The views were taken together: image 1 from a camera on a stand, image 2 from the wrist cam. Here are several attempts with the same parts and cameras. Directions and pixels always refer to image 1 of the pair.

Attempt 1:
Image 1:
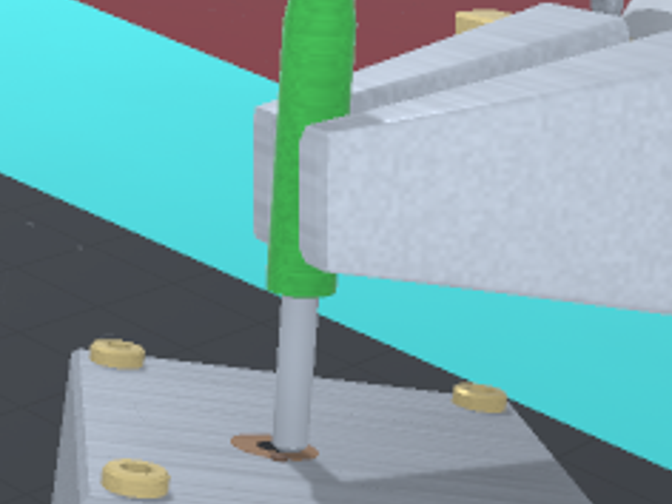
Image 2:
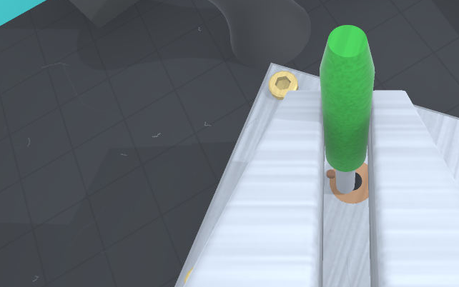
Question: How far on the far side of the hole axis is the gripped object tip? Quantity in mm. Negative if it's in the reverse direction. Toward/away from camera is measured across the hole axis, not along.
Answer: -1
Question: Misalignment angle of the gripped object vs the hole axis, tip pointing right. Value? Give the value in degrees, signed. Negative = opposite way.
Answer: 5
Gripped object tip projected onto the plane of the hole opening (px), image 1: (289, 451)

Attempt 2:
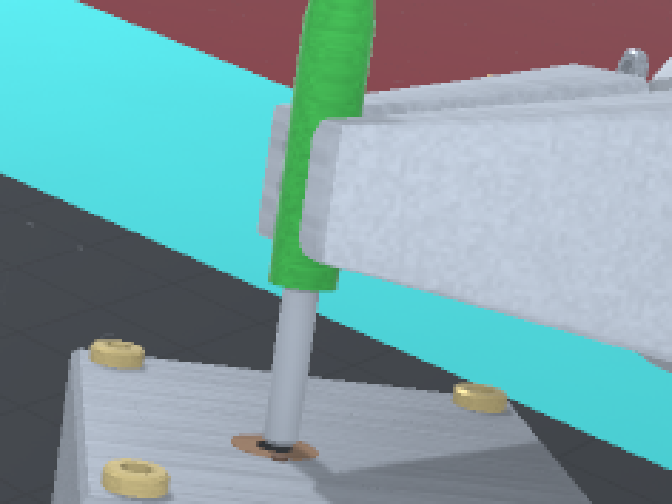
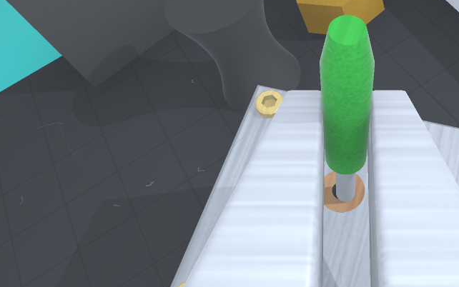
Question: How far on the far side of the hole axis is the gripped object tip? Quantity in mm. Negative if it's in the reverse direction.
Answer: 1
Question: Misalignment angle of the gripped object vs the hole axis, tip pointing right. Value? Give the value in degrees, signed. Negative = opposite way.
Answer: 1
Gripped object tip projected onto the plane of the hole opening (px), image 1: (279, 445)

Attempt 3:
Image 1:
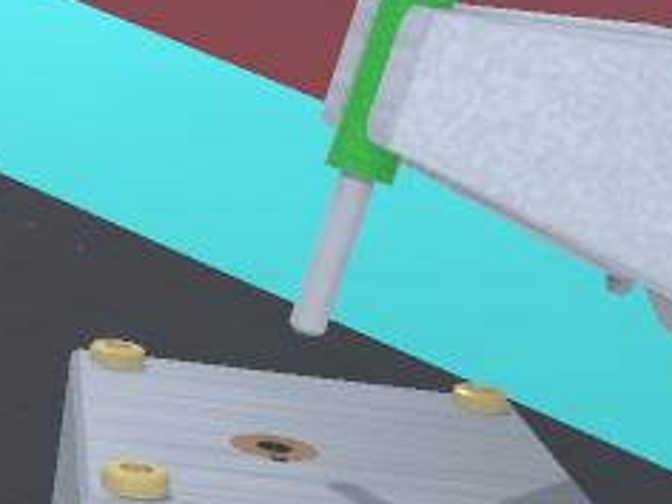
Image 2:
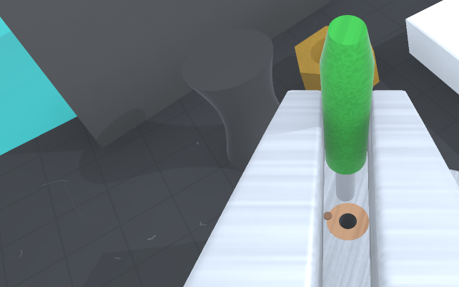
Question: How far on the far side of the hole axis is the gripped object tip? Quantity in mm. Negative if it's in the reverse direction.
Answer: 0
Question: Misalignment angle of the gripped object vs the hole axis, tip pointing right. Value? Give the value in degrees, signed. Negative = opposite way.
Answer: -10
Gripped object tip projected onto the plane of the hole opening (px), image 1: (286, 449)

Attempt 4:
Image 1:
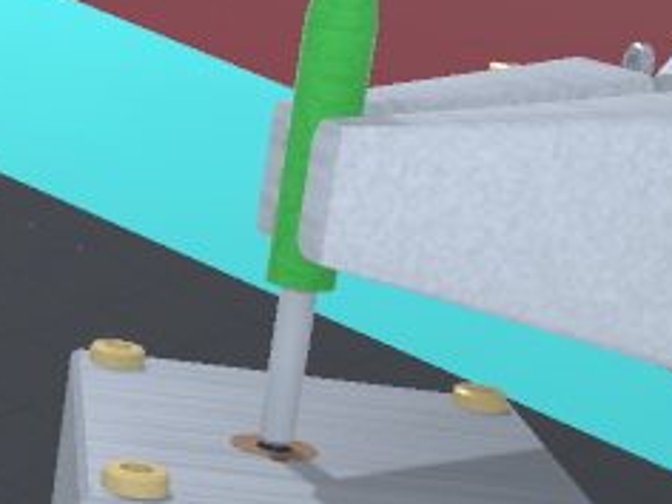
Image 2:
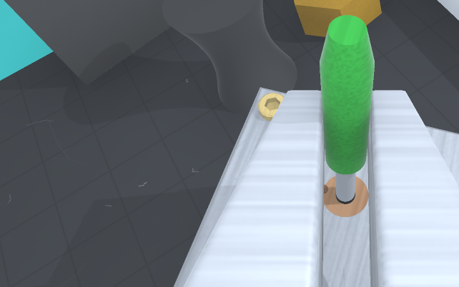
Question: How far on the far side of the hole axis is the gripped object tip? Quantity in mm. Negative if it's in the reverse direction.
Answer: 0
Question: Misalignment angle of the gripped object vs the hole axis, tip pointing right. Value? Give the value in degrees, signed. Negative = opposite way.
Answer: 0
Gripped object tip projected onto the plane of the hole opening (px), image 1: (274, 447)
